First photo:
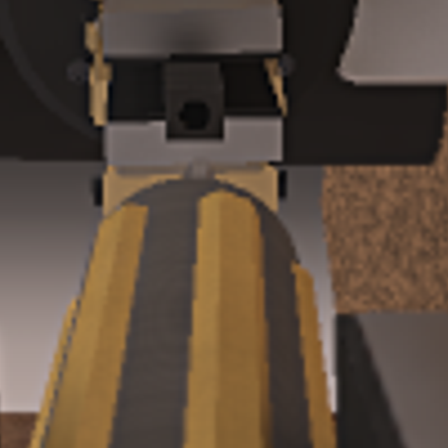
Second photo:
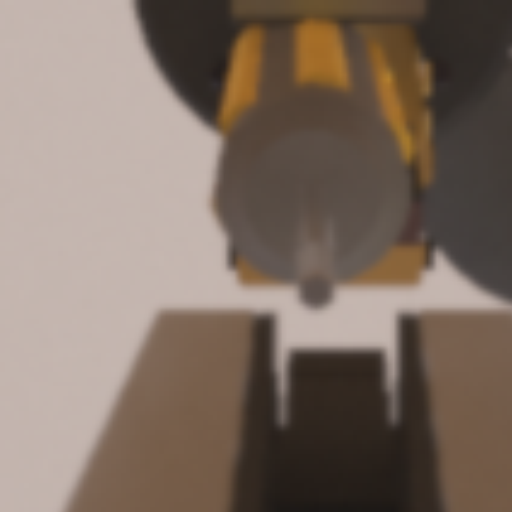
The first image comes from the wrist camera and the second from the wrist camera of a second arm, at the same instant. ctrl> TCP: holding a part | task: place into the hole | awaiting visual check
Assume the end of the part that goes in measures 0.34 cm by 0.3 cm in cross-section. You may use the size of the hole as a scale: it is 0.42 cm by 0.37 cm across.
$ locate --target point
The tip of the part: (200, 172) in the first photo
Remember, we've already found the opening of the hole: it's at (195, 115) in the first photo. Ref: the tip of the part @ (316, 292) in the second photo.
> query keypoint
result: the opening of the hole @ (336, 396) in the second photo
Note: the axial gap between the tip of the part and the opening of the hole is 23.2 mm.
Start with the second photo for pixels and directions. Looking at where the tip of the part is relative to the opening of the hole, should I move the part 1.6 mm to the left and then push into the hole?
No. That move goes the wrong way. Swing the part's rear end 3° nearer to the camera, pivoting on its tip. Move the part 1.6 mm to the right. Then push it straight in.
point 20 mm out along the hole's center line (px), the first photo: (199, 151)
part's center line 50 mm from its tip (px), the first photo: (189, 326)
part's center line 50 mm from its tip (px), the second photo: (311, 167)
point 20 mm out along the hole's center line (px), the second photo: (336, 303)
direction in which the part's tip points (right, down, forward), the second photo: [0.01, 0.15, -0.99]
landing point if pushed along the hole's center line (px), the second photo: (313, 398)
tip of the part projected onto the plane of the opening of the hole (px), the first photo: (194, 128)

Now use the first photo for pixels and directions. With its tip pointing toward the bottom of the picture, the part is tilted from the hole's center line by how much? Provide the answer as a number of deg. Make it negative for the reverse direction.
-1
